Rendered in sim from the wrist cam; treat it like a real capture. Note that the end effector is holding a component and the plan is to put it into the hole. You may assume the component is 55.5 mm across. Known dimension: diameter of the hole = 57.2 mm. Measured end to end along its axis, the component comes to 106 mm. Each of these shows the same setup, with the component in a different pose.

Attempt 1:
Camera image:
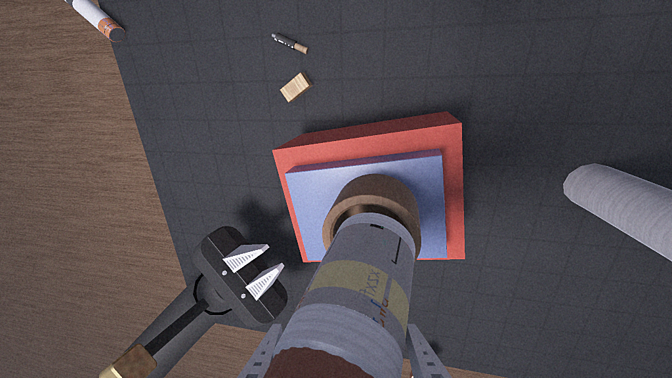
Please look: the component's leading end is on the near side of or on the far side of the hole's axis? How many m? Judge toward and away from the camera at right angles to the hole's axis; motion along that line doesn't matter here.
0.0031 m to the near side

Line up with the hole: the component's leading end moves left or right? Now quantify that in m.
0.0042 m left
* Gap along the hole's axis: 0.0079 m

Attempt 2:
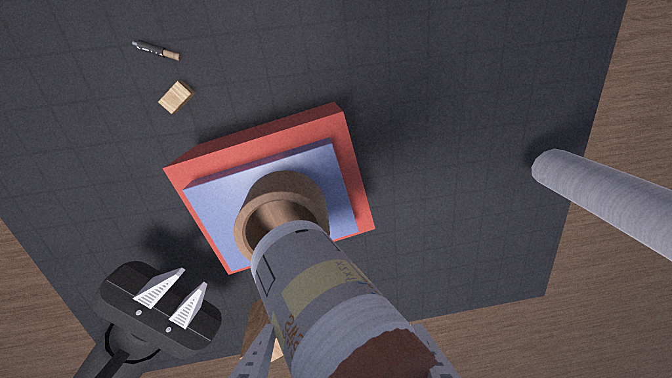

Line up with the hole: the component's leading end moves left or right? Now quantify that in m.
0.0073 m left
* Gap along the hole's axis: 0.0258 m

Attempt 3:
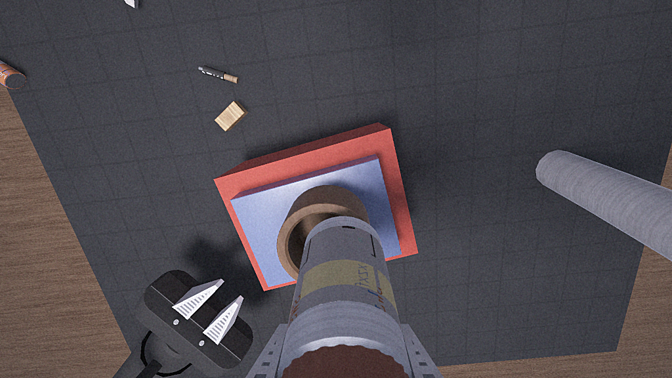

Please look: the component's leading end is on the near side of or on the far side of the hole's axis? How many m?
0.0046 m to the near side

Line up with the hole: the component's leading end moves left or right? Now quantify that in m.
0.0130 m left
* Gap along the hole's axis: 0.0054 m

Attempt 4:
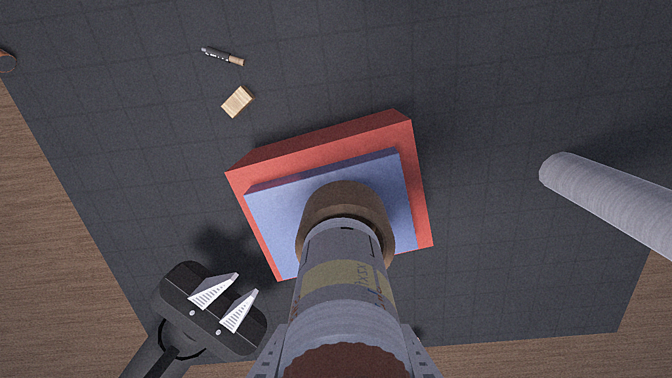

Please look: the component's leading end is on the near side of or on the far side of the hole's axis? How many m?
0.0001 m to the near side

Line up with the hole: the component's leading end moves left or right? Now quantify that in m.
0.0027 m right
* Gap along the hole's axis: 0.0007 m

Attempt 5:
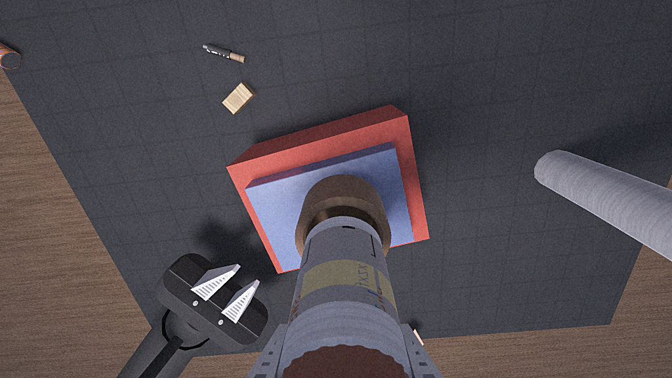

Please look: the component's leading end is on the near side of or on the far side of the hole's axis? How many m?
0.0000 m

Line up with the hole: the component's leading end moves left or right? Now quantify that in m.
0.0000 m
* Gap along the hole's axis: 0.0100 m
